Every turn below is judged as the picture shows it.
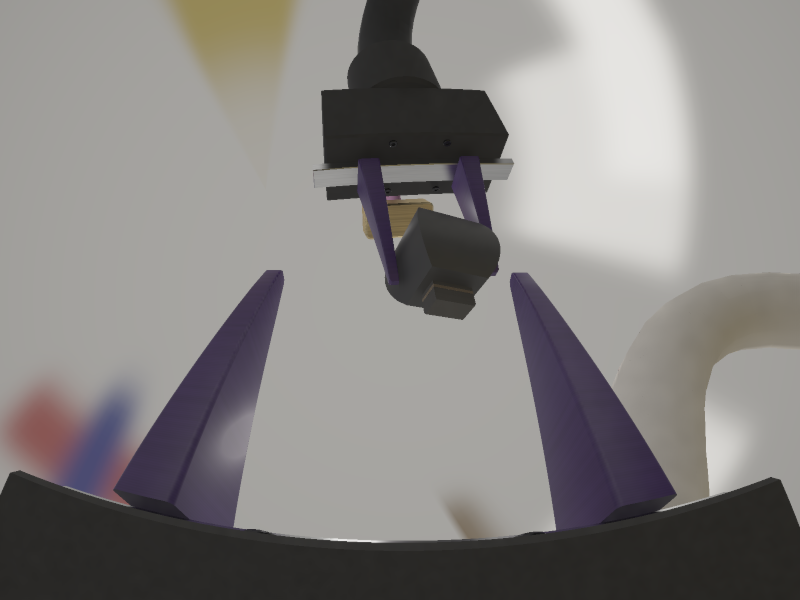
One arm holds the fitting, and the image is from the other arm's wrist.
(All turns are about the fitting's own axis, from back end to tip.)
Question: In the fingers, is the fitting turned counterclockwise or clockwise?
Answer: clockwise
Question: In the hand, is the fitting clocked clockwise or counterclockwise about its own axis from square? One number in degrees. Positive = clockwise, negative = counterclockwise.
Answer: 17.2
